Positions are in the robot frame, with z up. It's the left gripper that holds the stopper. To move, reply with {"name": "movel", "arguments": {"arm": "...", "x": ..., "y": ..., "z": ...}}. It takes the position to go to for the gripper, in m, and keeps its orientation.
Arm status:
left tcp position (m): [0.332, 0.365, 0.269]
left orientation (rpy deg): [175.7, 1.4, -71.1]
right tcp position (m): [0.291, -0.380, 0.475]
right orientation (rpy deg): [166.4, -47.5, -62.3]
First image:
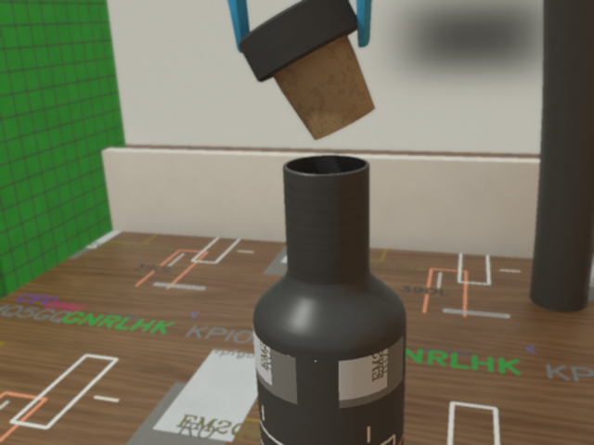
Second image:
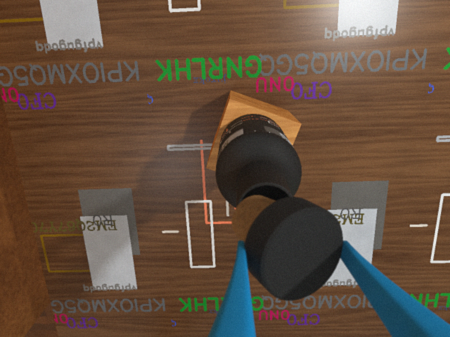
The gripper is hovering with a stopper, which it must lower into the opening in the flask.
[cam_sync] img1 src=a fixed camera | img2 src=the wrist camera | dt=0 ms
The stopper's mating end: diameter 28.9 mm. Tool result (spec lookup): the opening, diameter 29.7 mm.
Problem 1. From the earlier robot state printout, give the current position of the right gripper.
[0.291, -0.380, 0.475]

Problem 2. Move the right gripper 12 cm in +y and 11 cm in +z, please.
{"name": "movel", "arguments": {"arm": "right", "x": 0.291, "y": -0.260, "z": 0.585}}
